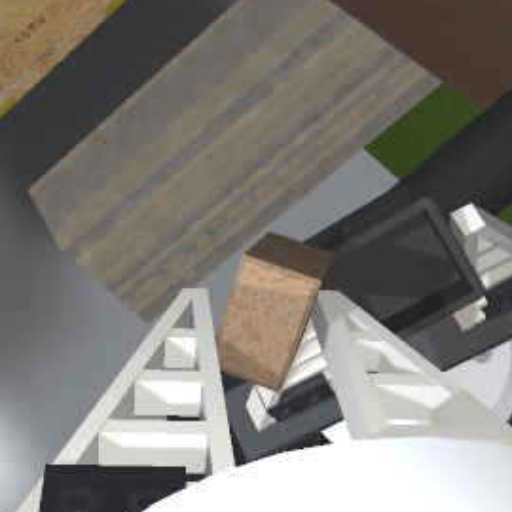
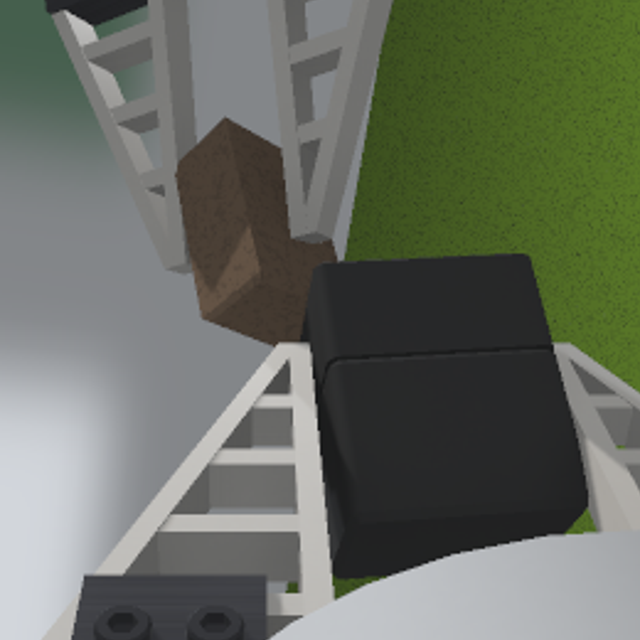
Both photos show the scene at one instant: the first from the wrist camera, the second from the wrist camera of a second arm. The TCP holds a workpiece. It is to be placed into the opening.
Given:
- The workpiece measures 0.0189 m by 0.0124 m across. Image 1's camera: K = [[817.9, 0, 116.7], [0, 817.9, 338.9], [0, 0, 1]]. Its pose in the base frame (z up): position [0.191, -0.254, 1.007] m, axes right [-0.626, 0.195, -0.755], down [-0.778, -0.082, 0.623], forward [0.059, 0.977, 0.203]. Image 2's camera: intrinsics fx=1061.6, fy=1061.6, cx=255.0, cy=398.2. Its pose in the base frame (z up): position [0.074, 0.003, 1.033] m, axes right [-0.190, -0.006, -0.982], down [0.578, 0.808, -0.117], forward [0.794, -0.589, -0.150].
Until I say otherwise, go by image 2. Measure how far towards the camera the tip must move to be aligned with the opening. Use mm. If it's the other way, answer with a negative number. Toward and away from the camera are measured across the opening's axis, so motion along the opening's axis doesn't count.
6.2
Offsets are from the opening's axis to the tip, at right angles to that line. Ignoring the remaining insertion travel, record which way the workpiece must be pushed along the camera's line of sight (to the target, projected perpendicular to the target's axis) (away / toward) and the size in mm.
Toward, 6.2 mm
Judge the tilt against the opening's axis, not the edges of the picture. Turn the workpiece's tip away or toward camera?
away
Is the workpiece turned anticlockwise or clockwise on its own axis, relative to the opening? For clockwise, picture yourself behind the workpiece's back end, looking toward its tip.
anticlockwise
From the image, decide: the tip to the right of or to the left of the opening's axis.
left
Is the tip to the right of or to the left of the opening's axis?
left
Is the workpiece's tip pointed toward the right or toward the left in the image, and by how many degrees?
Toward the right, 5°
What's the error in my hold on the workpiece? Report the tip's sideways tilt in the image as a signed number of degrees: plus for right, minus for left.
5°
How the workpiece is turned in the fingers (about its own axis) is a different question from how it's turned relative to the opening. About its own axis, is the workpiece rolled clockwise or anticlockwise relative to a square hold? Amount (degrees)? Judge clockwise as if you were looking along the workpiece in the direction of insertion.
clockwise, 16 degrees
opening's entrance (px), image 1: (389, 284)
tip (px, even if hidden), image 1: (284, 288)
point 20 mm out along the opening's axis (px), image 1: (401, 308)
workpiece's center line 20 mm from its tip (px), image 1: (270, 310)
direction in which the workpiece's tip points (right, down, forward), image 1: [0.31, -0.24, 0.92]
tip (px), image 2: (279, 320)
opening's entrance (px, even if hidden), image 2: (408, 302)
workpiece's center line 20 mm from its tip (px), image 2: (255, 215)
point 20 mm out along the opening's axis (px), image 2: (385, 186)
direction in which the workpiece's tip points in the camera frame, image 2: [0.17, 0.84, -0.51]
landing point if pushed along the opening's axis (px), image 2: (282, 346)
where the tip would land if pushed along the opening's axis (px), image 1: (285, 284)
